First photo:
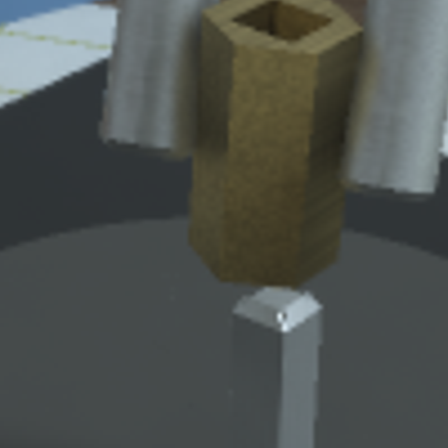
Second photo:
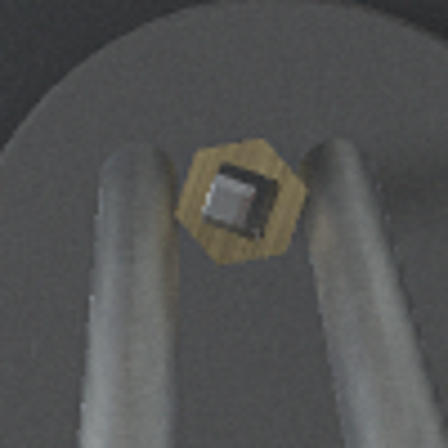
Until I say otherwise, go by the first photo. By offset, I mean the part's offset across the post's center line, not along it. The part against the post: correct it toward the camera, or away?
away
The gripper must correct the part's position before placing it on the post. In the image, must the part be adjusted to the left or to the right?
To the right
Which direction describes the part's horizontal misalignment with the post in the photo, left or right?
Left
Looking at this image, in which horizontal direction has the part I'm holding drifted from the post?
To the left.
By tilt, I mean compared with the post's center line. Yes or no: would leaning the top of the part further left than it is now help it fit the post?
yes
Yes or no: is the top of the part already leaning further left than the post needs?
no
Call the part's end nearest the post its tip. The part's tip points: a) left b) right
a
